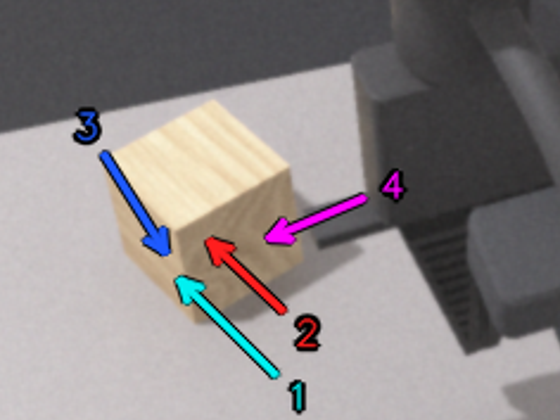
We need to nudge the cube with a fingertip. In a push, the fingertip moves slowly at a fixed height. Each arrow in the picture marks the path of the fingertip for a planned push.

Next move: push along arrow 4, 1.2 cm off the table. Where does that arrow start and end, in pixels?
From (363, 198) to (269, 238)

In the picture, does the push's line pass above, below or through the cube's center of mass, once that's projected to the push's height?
Below it

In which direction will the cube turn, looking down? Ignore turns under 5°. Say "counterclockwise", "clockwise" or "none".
clockwise
